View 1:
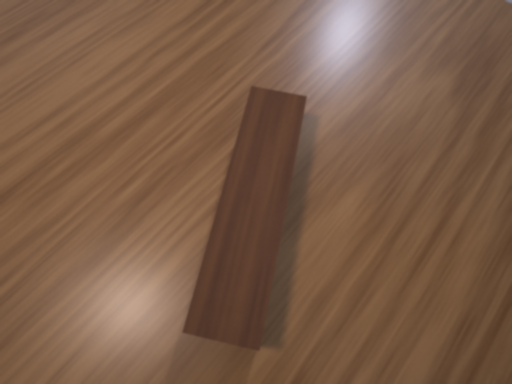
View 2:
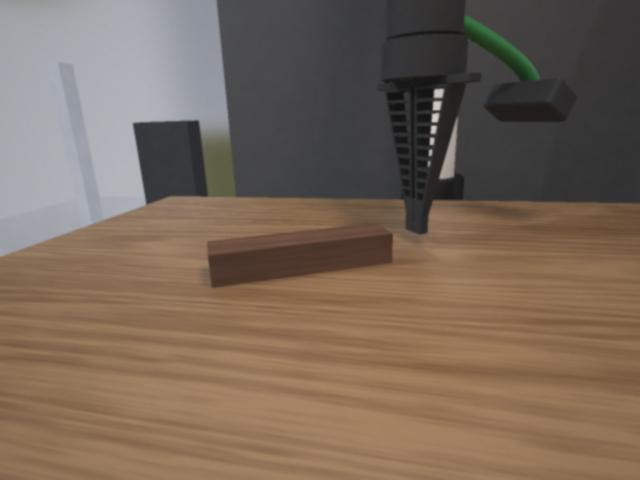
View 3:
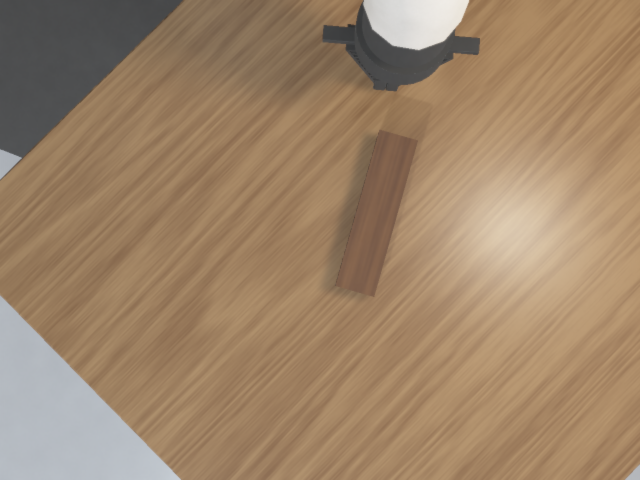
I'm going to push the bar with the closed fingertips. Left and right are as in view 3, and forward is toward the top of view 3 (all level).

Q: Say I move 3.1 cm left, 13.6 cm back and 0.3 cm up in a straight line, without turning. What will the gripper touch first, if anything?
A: The bar
